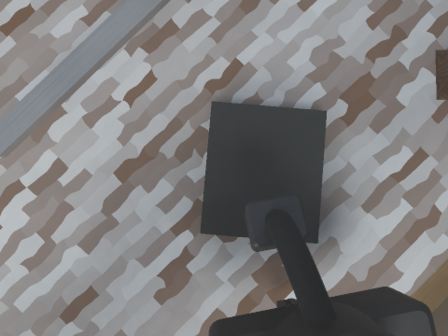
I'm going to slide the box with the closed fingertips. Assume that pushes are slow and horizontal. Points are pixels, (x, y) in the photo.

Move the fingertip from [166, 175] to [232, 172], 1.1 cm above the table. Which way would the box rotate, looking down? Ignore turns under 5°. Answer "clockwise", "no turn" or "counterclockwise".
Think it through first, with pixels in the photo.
In the photo, it goes mostly right.
The center of mass is at [262, 172].
The push's line passes through the center of mass.
Pushing right, through the center of mass, slides it with almost no turn.
Answer: no turn
